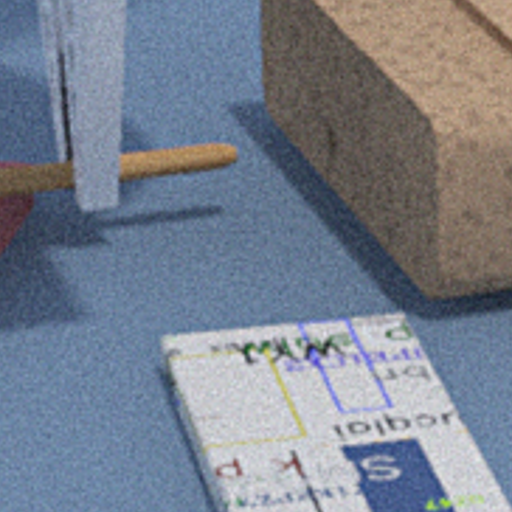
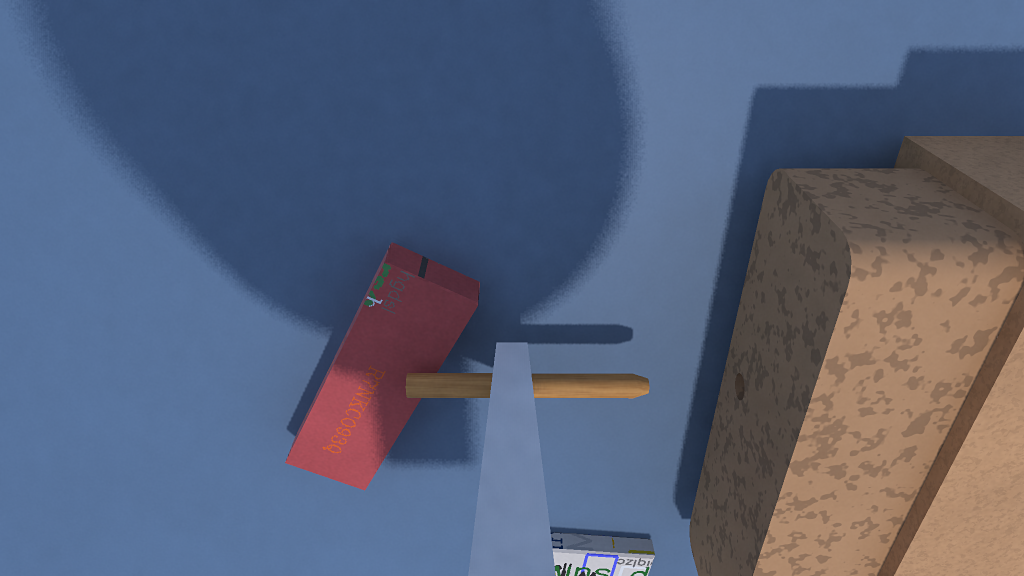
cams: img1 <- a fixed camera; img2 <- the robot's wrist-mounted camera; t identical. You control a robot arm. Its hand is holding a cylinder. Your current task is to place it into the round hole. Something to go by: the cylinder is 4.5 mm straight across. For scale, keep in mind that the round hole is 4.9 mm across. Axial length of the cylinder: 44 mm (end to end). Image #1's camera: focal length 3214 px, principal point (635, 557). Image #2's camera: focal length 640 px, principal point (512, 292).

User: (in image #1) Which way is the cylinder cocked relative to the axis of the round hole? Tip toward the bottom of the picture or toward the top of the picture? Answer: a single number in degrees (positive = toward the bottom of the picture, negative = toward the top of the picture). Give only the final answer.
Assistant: 0

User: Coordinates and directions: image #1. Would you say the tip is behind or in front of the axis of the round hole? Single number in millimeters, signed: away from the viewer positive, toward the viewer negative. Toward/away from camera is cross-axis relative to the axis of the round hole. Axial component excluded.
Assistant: 0.2

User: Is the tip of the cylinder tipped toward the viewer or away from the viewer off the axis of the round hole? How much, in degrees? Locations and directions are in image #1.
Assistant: 0°
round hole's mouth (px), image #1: (332, 143)
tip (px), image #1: (234, 154)
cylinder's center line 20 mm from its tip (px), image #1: (116, 168)
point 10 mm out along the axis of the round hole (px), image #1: (274, 150)
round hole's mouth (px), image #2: (739, 386)
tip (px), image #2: (647, 385)
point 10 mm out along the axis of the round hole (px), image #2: (684, 386)
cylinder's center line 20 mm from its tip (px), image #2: (537, 385)
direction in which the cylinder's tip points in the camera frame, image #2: [1.00, 0.00, 0.00]
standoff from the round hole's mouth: 16.8 mm
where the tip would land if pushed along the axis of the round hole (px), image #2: (739, 385)
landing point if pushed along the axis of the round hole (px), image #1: (331, 142)

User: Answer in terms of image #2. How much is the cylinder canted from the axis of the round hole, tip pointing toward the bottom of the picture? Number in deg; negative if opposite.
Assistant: 0

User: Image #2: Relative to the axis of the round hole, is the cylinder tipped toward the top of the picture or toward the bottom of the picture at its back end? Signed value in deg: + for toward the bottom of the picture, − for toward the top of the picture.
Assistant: 0
